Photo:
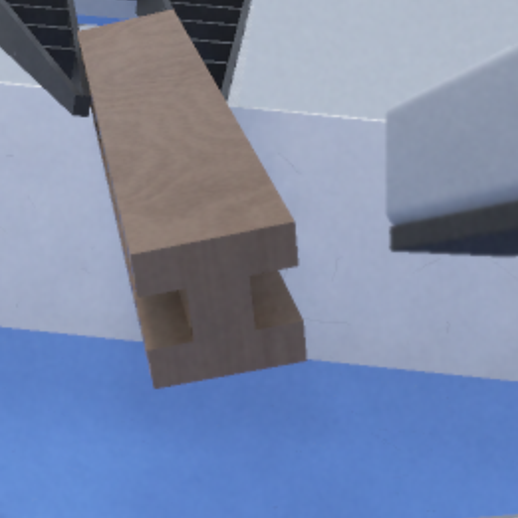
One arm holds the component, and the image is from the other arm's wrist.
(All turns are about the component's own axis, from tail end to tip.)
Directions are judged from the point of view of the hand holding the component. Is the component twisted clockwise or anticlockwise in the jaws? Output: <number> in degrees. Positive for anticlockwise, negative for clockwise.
-18
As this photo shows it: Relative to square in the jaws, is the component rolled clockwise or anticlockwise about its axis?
anticlockwise
